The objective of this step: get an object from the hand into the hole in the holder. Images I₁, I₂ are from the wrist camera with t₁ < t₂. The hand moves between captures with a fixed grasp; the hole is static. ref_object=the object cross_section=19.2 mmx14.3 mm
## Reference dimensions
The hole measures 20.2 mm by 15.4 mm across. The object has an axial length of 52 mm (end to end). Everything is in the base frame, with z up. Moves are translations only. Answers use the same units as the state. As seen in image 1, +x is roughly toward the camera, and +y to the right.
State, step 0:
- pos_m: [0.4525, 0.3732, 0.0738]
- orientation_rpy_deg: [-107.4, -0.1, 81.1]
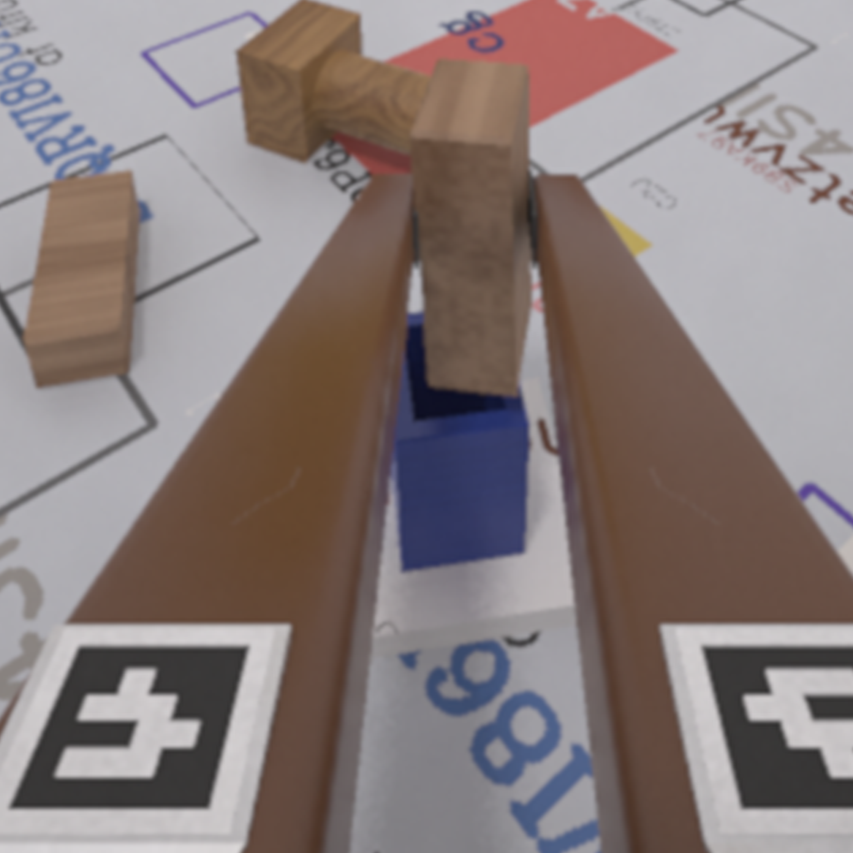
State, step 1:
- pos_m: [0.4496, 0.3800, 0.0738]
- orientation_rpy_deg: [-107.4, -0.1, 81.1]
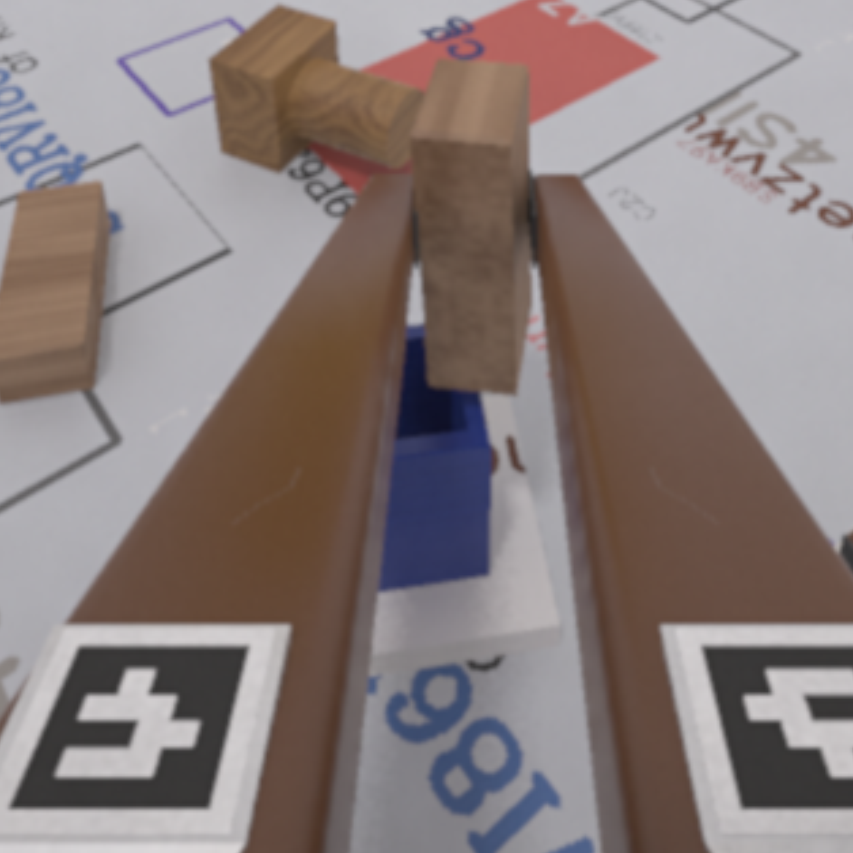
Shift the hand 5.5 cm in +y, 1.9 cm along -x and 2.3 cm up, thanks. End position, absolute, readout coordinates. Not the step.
[0.4306, 0.4350, 0.0968]
